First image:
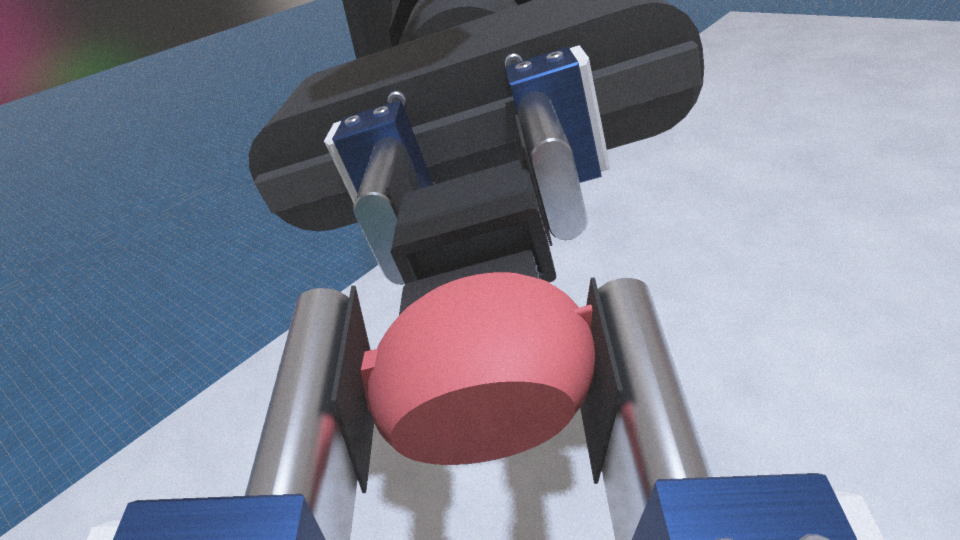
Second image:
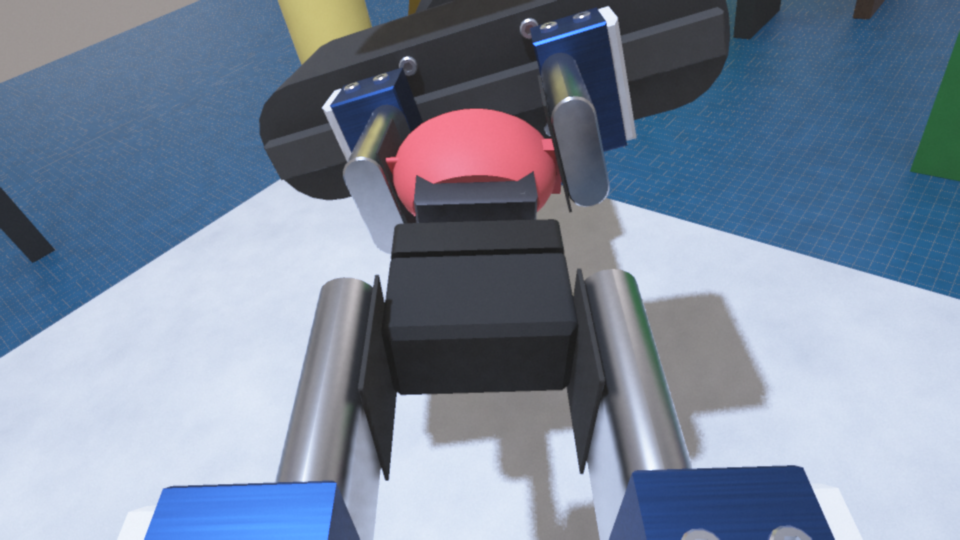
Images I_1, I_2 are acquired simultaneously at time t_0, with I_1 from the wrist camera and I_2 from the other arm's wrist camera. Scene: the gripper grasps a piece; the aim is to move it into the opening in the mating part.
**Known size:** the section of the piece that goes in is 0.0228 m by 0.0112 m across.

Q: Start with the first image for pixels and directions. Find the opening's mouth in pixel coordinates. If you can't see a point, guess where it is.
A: (475, 264)

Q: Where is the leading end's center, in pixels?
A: (476, 291)

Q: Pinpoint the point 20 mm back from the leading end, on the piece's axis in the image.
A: (479, 369)

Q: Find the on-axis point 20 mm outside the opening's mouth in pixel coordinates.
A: (477, 332)

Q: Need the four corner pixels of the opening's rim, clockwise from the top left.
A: (406, 256), (527, 222), (542, 273), (427, 303)

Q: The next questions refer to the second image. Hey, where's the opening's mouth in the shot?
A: (477, 257)

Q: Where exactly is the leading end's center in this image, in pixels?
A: (476, 225)

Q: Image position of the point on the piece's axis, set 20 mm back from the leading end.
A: (474, 164)

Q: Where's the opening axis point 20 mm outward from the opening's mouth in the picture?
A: (475, 189)

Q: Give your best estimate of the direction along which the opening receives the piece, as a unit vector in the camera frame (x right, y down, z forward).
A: [0.03, 0.71, -0.71]

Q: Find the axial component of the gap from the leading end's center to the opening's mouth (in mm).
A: 8.7

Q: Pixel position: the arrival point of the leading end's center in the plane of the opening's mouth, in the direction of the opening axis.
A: (477, 256)

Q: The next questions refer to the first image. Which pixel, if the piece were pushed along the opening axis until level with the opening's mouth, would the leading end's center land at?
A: (475, 264)

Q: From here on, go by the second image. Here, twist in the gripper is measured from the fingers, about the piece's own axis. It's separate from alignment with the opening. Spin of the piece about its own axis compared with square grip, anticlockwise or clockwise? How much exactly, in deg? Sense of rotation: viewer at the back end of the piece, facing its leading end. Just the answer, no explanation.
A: 16° anticlockwise

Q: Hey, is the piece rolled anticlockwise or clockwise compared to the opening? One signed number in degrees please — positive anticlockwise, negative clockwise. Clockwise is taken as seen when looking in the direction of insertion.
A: 0

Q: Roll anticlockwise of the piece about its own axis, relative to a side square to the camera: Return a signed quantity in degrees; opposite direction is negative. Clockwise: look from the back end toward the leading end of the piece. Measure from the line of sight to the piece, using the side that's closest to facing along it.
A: 0

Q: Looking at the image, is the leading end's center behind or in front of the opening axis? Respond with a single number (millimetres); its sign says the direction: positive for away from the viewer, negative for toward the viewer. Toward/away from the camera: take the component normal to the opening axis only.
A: -0.1

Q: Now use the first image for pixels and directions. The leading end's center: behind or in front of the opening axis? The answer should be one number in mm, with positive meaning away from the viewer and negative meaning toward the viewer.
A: -0.1
